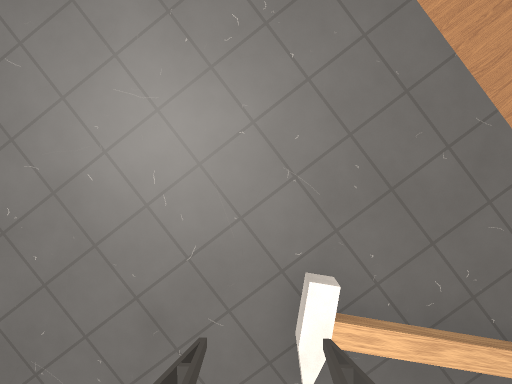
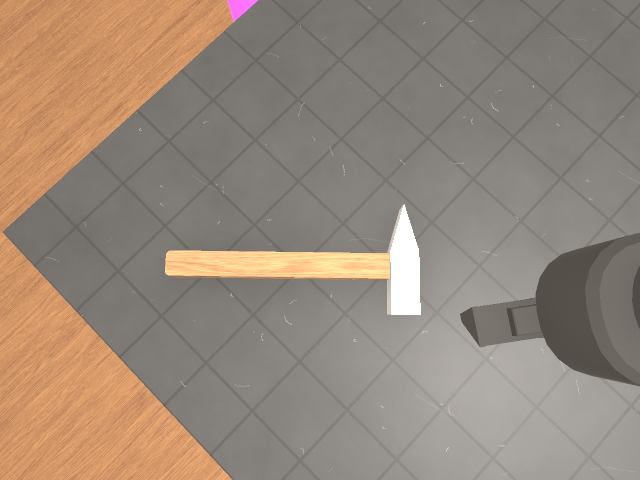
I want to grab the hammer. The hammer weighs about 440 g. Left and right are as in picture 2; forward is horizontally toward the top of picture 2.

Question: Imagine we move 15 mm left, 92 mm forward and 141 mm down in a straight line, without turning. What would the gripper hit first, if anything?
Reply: The hammer
